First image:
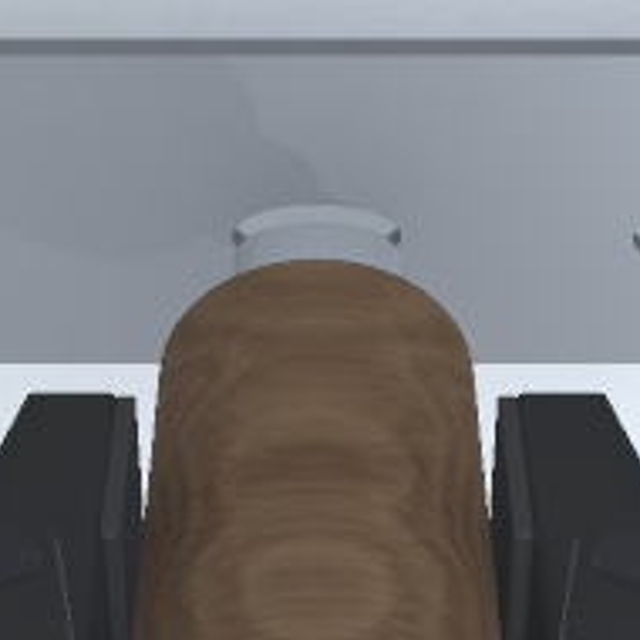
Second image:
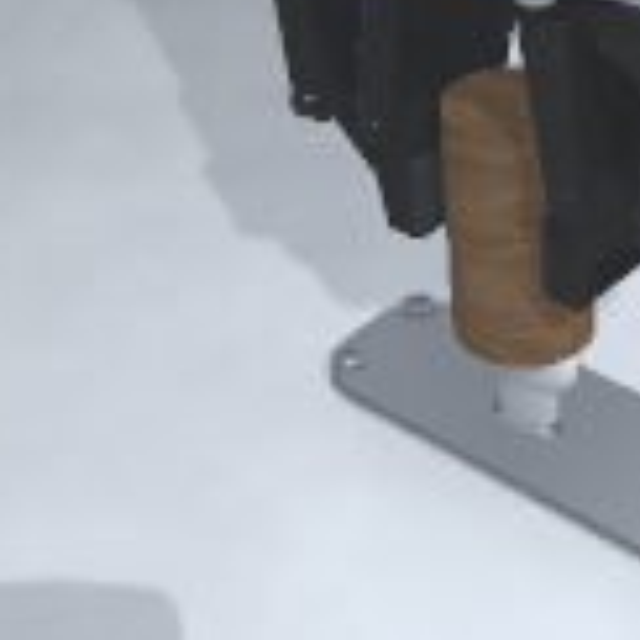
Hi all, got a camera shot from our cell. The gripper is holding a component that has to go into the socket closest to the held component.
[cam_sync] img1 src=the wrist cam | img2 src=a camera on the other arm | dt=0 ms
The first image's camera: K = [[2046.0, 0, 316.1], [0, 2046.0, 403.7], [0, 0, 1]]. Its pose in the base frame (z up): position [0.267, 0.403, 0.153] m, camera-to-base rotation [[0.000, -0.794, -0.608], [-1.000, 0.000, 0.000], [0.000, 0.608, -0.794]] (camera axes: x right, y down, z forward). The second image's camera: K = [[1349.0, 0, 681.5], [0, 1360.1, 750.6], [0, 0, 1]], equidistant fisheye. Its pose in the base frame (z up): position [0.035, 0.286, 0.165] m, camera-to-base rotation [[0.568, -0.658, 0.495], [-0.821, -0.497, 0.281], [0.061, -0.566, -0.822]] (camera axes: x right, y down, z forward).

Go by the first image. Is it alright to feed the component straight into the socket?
Yes. It's lined up and straight, so push it straight in.
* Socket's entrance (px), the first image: (316, 237)
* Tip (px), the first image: (316, 250)
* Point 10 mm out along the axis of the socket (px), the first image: (316, 304)
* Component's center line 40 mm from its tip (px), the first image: (316, 568)
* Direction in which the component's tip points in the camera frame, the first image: [0.00, -0.61, 0.79]
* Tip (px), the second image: (526, 407)
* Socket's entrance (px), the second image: (526, 416)
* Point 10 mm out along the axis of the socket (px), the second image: (525, 372)
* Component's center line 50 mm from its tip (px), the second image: (520, 161)
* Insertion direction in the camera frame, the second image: [-0.06, 0.57, 0.82]
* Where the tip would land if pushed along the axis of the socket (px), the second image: (526, 416)
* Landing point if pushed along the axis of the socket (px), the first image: (316, 237)
